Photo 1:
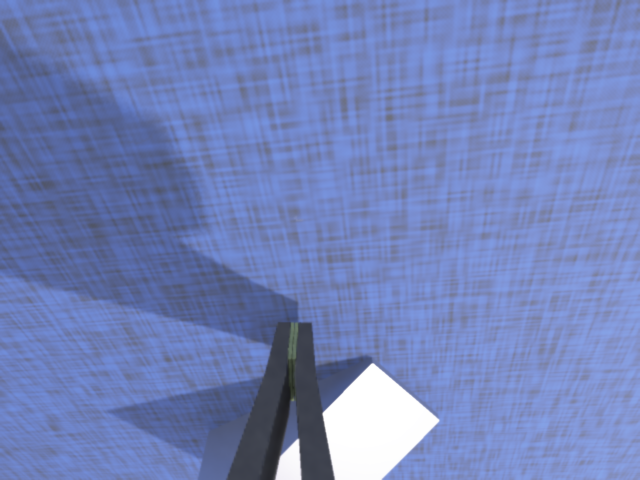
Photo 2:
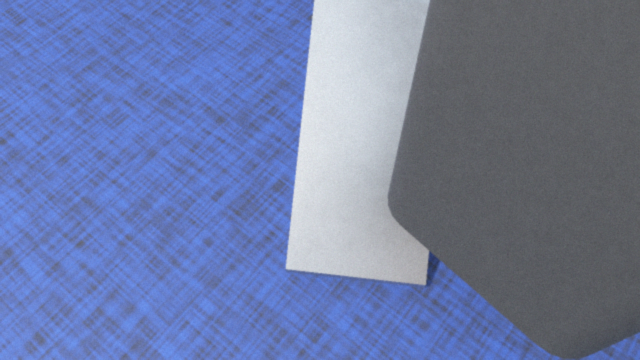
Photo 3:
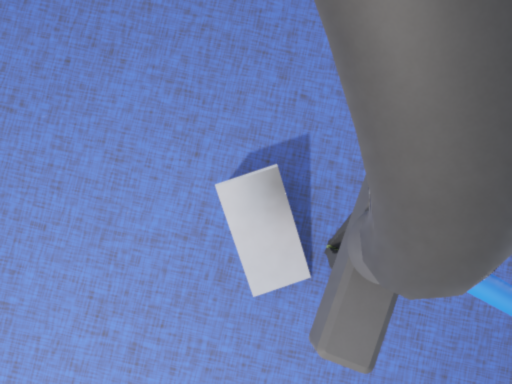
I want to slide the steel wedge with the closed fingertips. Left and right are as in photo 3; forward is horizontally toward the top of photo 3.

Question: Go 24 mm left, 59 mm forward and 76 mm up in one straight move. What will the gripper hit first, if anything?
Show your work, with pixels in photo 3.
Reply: Path of the gripper's tip: (339, 251) to (320, 165)
Height above the table: 7 mm to 82 mm
Nothing is in the way.
Answer: Nothing
